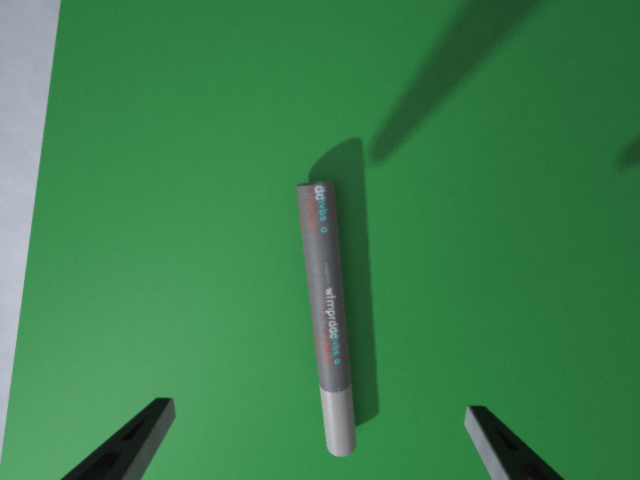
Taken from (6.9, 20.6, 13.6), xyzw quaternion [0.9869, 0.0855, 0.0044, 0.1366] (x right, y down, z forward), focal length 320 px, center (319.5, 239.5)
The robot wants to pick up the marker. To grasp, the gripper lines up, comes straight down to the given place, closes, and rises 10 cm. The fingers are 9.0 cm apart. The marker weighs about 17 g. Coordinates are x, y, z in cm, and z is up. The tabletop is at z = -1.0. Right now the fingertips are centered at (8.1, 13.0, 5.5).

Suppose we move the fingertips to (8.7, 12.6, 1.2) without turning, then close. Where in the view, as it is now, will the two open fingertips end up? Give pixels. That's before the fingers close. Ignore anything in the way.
(232, 341) and (436, 346)

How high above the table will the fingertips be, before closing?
2.2 cm

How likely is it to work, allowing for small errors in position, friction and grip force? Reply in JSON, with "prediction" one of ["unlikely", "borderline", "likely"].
{"prediction": "unlikely"}

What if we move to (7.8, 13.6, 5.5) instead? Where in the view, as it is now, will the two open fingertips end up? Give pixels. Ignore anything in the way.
(167, 390) and (462, 397)

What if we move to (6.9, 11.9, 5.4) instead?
(139, 425) and (420, 432)
